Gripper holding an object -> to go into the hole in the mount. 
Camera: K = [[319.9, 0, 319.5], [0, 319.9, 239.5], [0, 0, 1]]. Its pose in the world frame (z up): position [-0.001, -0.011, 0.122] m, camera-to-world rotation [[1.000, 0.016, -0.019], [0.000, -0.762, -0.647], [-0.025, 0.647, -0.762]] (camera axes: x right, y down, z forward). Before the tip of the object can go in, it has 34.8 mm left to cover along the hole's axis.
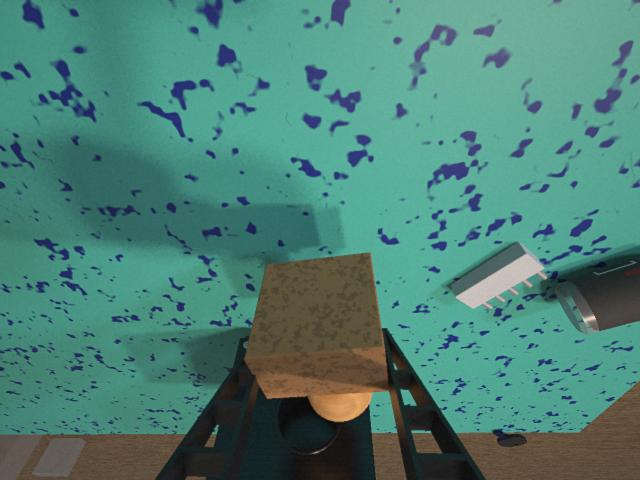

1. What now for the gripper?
Swing the object's back end 10.3° right, pivoting on its tip. Shift the object 15.4 mm left and 1.0 mm away from the camera. Then push it straight in.

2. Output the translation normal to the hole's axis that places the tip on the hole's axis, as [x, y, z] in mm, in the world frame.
[-15.4, 0.0, -1.0]

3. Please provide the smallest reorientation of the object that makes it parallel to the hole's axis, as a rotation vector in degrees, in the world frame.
[2, 0, -10]

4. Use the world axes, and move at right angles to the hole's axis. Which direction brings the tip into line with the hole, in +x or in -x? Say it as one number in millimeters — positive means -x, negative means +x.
+15.4

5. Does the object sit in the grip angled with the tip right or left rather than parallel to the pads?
Right
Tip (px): [339, 386]
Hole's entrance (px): [307, 415]
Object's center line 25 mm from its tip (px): [331, 355]
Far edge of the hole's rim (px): [309, 385]
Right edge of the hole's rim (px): [337, 415]
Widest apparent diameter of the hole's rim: 65 px
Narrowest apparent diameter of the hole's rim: 60 px
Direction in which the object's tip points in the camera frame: [0.18, 0.77, 0.61]
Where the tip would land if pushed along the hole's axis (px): [337, 417]
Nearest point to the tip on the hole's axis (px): [305, 383]
